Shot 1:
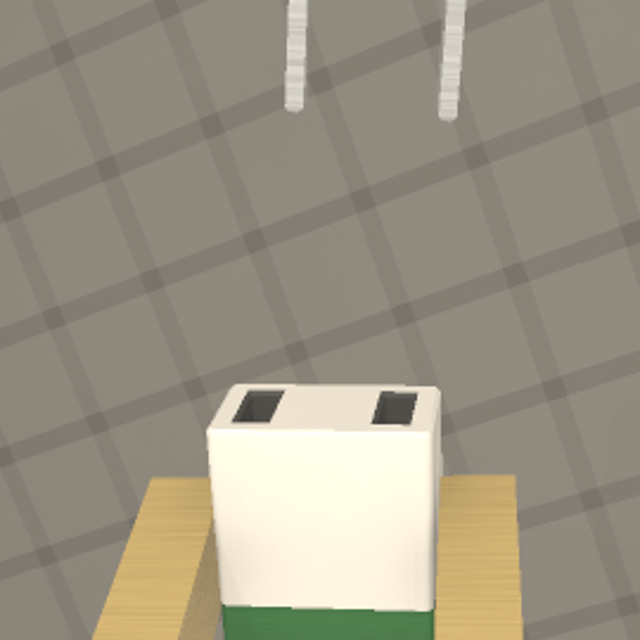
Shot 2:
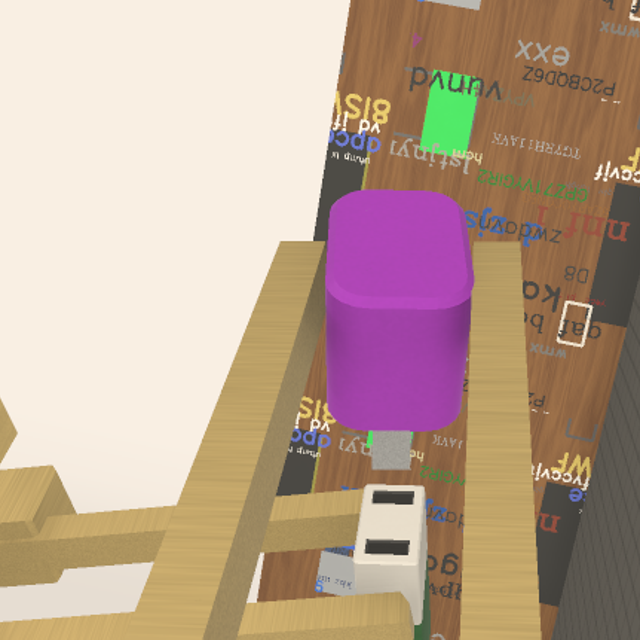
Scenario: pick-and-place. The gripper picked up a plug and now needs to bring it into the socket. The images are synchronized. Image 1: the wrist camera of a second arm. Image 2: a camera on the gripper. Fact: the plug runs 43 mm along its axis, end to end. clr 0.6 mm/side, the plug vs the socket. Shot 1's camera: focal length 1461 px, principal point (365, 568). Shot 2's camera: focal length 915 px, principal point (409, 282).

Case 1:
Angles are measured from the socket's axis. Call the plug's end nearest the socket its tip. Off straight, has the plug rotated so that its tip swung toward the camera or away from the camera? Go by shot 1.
Toward the camera
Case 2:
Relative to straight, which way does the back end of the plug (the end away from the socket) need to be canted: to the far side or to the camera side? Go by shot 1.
Camera side
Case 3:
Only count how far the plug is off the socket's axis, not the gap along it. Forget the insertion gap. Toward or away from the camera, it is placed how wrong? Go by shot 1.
Too far away from the camera
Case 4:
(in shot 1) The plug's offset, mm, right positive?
5 mm
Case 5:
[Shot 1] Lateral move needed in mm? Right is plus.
-5 mm
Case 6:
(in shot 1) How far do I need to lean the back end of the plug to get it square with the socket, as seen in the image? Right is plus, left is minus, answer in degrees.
-5°
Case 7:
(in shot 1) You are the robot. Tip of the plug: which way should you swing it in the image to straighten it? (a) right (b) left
a
